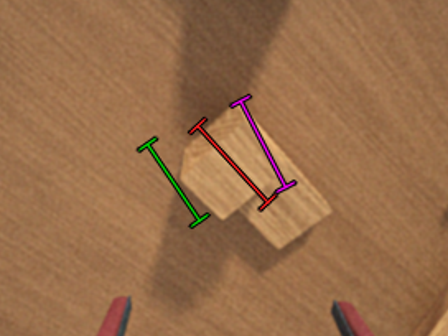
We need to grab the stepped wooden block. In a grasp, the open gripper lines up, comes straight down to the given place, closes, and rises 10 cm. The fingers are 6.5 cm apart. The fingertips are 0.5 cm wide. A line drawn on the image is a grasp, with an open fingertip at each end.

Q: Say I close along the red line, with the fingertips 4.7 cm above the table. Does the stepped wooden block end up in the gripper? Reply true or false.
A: true
